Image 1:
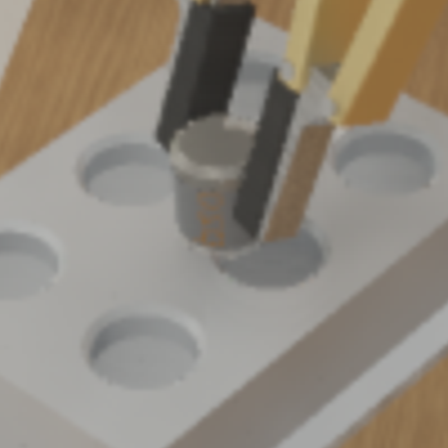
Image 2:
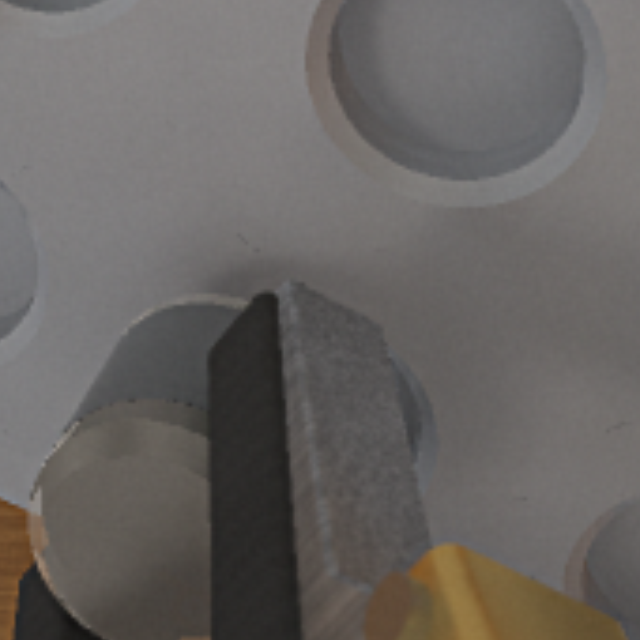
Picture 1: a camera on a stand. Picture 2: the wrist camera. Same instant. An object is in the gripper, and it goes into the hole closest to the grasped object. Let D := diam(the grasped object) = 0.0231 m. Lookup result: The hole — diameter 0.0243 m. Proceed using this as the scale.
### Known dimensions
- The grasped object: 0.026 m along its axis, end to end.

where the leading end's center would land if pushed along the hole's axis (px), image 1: (226, 255)
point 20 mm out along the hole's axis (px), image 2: (262, 556)
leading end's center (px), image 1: (226, 230)
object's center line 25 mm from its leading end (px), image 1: (220, 145)
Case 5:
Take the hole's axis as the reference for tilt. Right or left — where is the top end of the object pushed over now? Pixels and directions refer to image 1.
It is pushed over to the left.
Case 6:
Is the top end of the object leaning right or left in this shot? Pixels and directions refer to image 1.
Left.
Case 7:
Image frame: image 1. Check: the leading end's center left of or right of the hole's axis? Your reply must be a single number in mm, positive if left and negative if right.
10
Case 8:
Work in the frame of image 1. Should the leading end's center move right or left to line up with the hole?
right
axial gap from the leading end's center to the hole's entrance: 8 mm
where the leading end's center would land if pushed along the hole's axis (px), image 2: (242, 349)
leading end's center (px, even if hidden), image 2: (225, 392)
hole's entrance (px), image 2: (301, 428)
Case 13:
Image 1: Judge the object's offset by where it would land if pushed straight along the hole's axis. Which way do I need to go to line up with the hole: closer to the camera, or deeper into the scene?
Deeper into the scene.
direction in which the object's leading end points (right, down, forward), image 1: [0.07, 0.84, 0.53]
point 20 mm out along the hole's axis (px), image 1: (270, 181)
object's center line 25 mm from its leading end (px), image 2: (154, 549)
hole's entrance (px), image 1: (270, 248)
